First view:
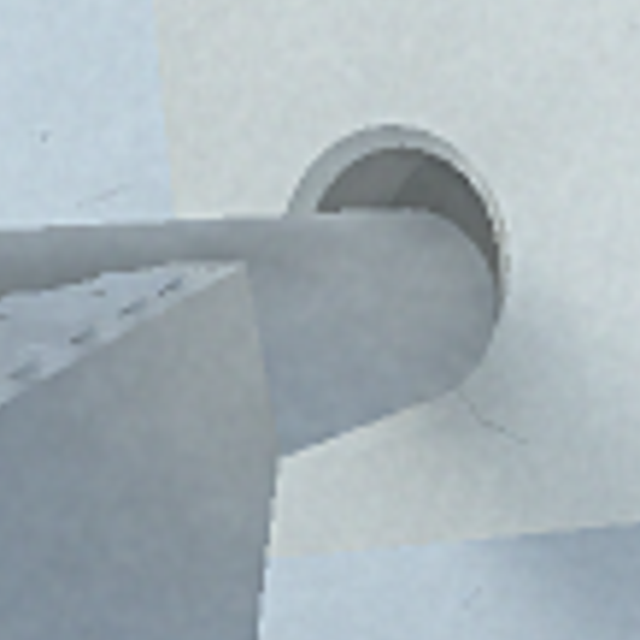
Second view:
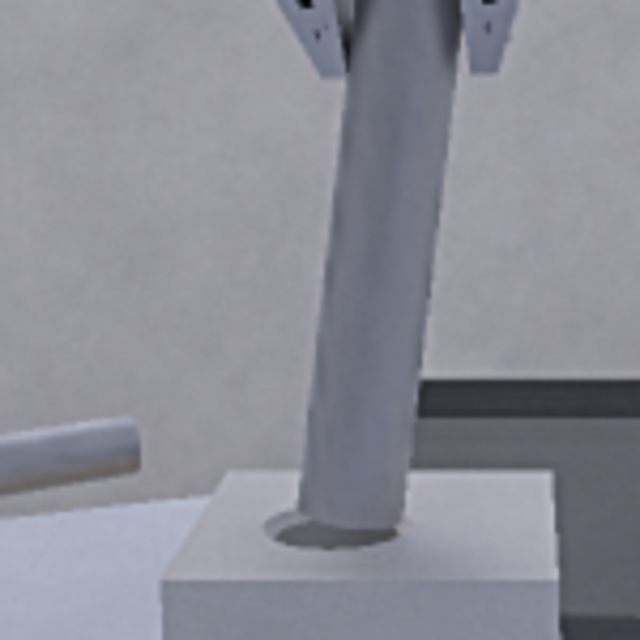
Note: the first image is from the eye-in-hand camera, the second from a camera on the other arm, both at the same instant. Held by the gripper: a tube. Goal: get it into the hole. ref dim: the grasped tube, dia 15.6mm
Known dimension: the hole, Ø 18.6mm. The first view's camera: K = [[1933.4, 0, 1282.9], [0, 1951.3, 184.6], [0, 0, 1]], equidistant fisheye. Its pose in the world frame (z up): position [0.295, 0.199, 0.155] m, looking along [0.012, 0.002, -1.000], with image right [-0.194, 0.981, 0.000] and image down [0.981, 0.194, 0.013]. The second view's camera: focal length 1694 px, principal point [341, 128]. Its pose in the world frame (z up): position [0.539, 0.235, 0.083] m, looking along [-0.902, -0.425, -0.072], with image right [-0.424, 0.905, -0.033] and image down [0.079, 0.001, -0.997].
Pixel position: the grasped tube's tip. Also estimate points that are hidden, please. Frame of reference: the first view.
[407, 305]

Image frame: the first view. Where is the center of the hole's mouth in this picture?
[391, 259]

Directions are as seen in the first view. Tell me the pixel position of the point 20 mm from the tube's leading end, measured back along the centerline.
[326, 322]

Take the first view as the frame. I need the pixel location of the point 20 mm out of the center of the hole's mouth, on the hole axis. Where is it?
[276, 272]

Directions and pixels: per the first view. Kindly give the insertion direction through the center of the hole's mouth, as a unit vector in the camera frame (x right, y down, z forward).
[0.00, -0.01, 1.00]

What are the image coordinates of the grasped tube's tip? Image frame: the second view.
[349, 511]

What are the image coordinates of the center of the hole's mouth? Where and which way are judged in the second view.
[336, 525]

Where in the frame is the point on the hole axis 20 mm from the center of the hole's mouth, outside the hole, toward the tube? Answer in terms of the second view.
[331, 392]

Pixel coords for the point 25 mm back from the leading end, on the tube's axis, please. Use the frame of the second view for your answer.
[369, 343]

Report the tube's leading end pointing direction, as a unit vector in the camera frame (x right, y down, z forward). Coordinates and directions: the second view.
[-0.11, 0.99, 0.10]

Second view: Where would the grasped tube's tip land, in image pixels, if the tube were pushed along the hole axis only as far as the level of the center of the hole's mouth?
[350, 533]

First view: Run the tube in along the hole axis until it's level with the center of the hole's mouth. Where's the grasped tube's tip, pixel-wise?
[424, 302]

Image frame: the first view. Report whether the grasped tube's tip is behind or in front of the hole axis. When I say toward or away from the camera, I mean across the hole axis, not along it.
In front

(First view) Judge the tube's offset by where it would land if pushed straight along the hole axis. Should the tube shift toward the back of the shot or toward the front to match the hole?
Toward the back

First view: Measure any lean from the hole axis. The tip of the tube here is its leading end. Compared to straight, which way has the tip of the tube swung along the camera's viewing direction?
Away from the camera

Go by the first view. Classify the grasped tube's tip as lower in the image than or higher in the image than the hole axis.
Lower

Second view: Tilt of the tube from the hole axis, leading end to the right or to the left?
Left

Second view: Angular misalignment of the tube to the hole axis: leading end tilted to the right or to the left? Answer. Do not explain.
Left
